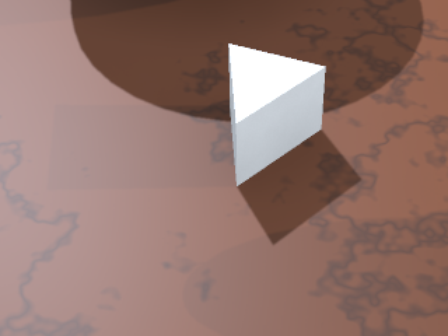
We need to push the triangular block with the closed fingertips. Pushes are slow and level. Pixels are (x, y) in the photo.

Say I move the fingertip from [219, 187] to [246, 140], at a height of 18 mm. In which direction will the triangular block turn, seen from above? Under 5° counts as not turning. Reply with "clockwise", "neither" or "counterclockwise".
neither
